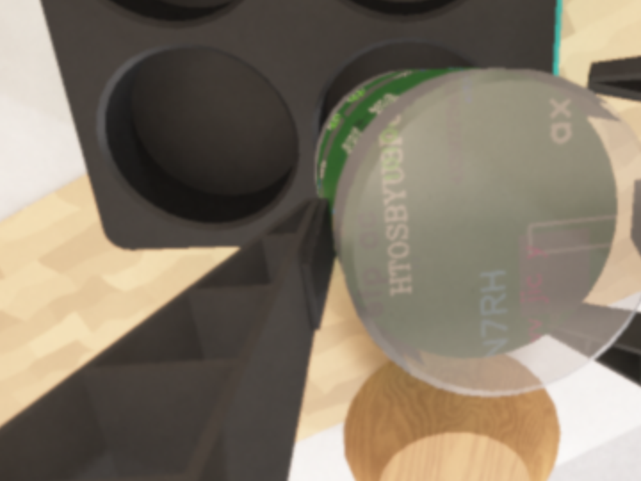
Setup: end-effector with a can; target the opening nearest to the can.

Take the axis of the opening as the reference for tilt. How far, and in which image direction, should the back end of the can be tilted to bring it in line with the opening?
10° to the left

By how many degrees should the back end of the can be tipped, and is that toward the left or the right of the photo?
10°, toward the left.

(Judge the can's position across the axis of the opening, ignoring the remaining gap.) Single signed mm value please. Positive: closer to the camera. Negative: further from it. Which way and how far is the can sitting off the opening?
-2

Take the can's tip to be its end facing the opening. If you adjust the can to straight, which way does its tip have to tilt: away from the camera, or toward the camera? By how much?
Toward the camera, 15 degrees

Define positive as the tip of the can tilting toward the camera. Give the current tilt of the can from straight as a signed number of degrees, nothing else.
-15
